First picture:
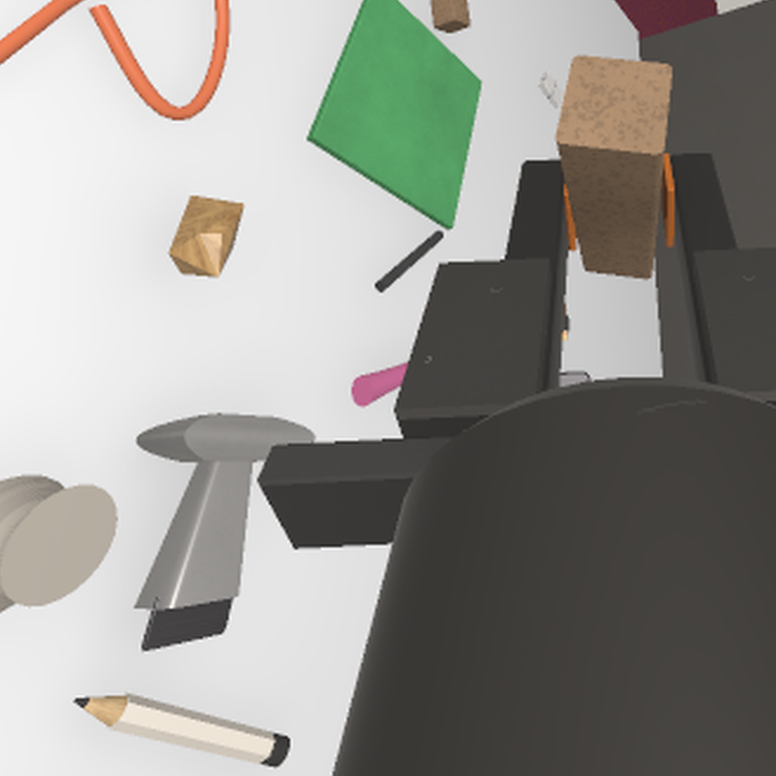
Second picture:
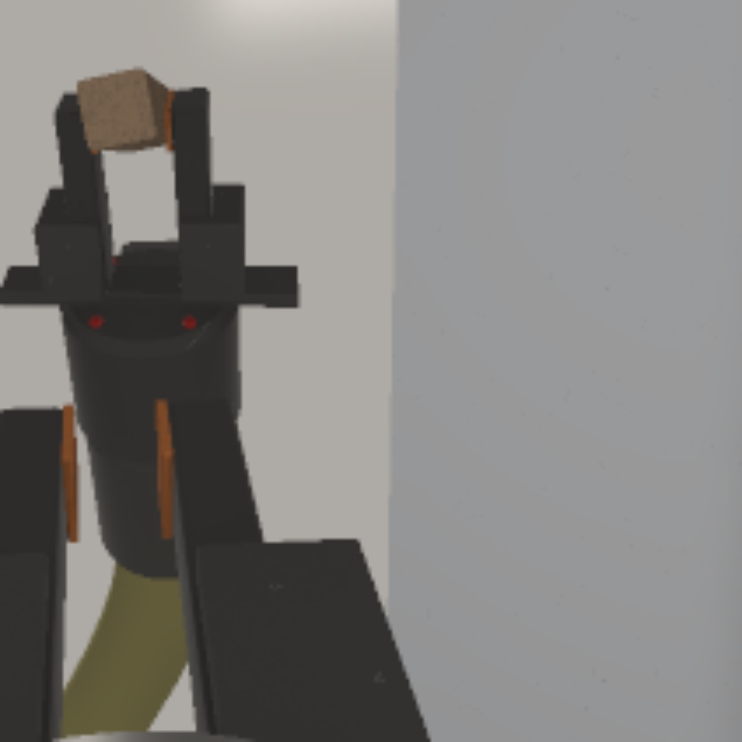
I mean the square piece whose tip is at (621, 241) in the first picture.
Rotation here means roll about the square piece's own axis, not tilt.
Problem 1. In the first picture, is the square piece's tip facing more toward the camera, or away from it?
away
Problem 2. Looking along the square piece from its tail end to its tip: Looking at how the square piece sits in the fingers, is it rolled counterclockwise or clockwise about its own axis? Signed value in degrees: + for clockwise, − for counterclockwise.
10
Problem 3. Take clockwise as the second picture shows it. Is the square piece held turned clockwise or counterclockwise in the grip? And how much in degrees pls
counterclockwise, 10°
